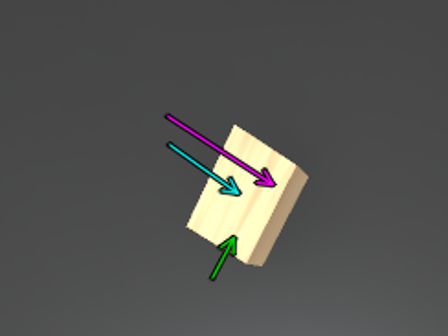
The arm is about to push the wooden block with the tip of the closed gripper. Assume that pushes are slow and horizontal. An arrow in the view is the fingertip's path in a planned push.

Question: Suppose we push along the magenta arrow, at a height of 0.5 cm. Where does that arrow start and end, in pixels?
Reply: From [167, 116] to [272, 184]

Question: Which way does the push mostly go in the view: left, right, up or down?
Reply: right

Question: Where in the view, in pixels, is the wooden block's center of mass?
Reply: [249, 200]

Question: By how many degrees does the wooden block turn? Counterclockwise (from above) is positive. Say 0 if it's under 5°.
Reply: -50
